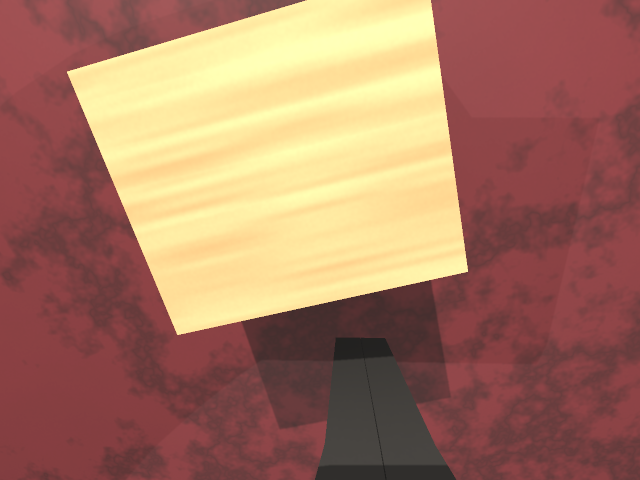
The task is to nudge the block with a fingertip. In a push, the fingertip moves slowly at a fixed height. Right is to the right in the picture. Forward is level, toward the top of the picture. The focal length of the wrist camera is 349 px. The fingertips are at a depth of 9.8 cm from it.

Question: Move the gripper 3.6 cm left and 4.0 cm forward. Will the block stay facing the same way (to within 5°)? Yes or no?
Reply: No
